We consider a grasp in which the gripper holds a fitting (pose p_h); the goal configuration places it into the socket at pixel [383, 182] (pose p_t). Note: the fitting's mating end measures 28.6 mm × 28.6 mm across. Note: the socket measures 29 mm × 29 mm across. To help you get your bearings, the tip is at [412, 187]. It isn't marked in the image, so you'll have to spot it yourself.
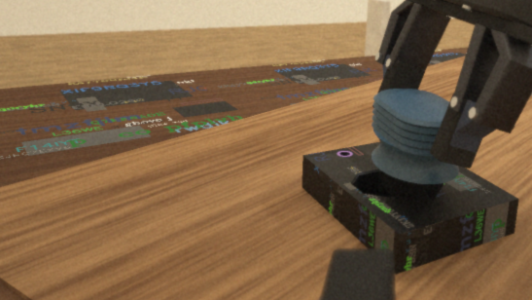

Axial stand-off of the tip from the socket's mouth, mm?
0 mm
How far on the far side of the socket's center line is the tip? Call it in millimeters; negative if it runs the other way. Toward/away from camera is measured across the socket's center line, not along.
-4
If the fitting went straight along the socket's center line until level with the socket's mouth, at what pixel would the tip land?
[412, 187]
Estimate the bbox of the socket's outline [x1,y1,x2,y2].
[353, 170, 413, 195]
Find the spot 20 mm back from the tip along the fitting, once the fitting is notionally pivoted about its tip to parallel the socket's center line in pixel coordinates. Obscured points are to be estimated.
[415, 149]
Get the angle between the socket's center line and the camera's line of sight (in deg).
65
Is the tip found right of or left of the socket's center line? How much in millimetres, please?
14 mm right
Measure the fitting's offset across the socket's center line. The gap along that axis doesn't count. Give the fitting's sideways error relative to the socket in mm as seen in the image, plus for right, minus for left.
+14 mm
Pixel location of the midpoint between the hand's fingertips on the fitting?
[416, 134]
